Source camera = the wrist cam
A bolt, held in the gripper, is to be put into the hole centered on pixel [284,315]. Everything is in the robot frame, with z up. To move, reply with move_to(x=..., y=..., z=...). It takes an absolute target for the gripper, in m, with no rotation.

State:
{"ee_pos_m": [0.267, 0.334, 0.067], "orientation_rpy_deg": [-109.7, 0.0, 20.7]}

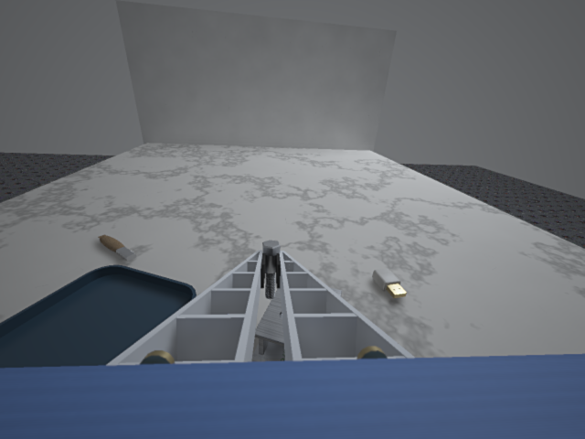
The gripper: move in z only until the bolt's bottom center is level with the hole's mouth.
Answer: move_to(x=0.267, y=0.334, z=0.052)
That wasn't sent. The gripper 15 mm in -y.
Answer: move_to(x=0.267, y=0.319, z=0.067)
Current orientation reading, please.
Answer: [-109.7, 0.0, 20.7]
